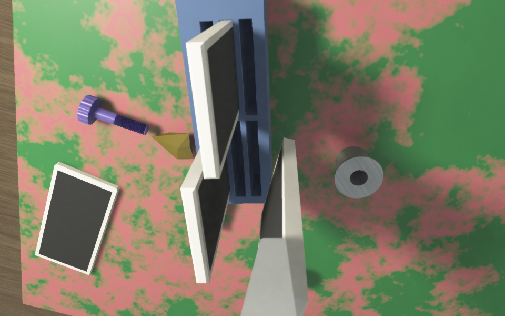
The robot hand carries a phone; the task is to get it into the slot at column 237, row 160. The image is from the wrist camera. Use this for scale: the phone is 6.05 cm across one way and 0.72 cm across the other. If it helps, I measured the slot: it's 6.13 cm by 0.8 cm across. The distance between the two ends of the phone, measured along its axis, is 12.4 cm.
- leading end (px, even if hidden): (276, 178)
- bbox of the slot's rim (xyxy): [228, 121, 245, 196]
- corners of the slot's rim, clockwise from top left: (228, 121), (239, 121), (245, 196), (235, 196)
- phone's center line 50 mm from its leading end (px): (275, 226)
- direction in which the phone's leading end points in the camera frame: [0.07, -0.45, 0.89]
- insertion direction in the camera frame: [0.07, -0.44, 0.89]
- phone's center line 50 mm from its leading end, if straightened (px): (276, 225)

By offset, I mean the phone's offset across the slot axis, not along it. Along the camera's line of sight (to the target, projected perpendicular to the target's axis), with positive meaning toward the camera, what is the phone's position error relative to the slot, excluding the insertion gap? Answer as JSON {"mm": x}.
{"mm": 4}

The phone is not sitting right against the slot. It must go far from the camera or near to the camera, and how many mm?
Far from the camera, by 4 mm.

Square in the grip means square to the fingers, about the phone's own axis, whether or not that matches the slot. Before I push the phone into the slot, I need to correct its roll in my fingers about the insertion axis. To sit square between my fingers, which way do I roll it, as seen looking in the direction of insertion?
Counterclockwise

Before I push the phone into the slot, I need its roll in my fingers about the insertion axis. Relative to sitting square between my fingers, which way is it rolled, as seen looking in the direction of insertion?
Clockwise

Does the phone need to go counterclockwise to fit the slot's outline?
Yes

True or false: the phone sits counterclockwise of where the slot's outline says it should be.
False.

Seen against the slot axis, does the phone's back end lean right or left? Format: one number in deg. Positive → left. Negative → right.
0.2
